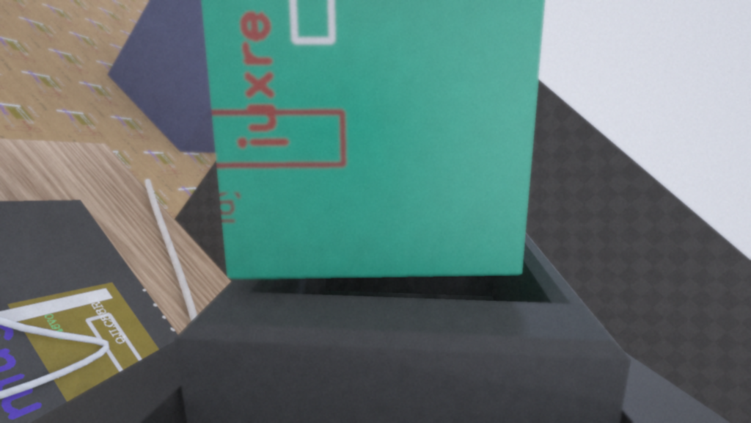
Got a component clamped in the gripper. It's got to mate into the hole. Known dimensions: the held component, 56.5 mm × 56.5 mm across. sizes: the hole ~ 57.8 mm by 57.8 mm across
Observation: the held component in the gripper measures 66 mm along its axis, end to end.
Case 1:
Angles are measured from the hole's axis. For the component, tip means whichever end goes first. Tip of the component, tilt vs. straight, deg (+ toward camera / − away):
1.6°
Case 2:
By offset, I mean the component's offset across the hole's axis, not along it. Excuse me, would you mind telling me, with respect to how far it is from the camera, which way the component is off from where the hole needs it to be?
Too near the camera
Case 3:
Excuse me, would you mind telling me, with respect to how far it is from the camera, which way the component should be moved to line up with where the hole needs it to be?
Farther from the camera
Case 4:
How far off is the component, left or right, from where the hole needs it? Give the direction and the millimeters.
9.1 mm left
